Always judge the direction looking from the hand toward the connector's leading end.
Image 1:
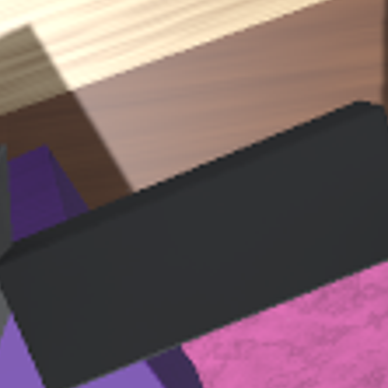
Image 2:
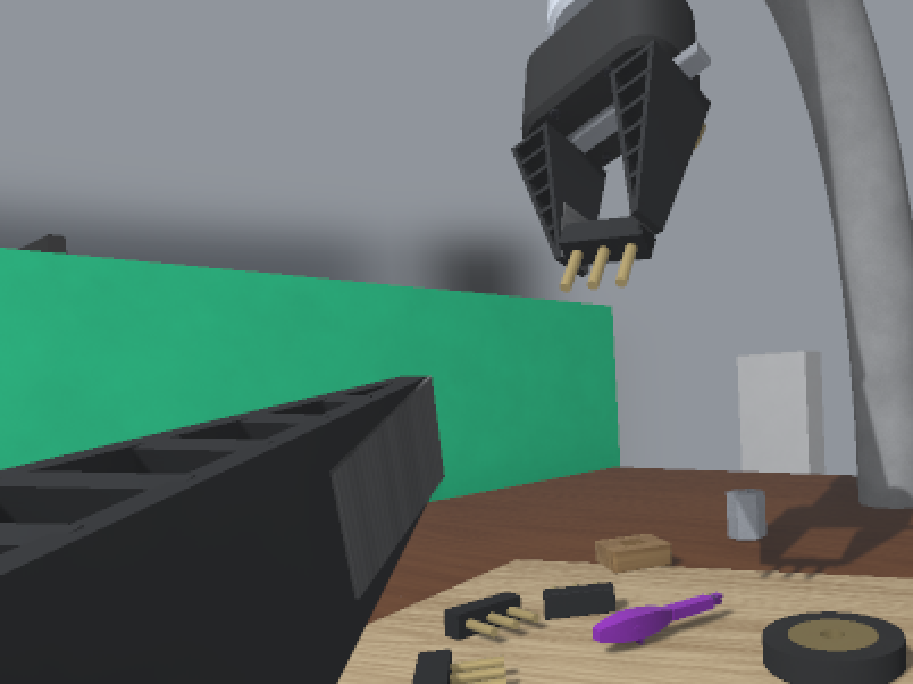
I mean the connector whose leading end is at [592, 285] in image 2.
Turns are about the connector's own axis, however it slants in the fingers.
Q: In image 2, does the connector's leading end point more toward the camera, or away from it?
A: Toward
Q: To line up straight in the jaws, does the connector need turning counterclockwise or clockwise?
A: Clockwise
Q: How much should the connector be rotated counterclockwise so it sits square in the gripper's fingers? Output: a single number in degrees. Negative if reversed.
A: -23
